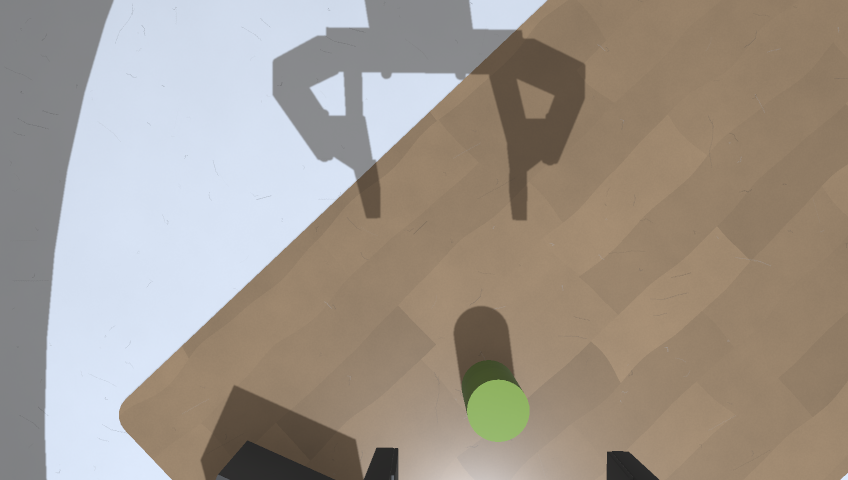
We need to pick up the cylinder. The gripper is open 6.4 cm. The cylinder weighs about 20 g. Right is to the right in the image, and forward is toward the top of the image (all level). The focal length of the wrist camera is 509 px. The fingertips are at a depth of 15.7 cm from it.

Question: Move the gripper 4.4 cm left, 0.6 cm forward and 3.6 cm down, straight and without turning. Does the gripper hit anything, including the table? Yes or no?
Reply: No
